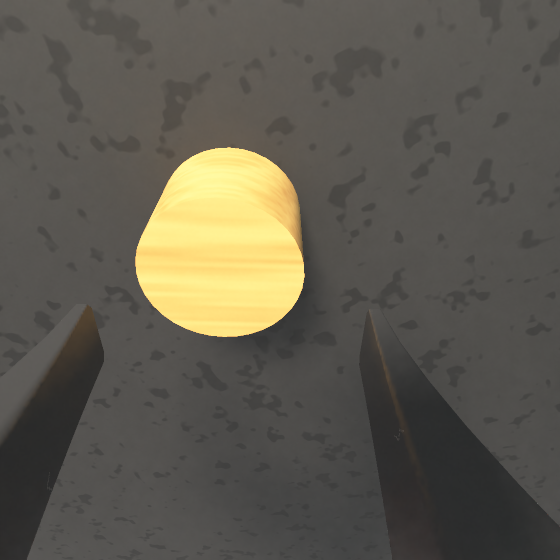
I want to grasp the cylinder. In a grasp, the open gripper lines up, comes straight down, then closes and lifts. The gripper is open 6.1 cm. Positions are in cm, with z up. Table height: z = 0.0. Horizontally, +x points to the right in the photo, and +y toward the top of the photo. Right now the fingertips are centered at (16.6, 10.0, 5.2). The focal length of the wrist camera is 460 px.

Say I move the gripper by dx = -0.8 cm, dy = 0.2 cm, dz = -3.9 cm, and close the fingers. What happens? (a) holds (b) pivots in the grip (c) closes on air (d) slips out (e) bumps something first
a
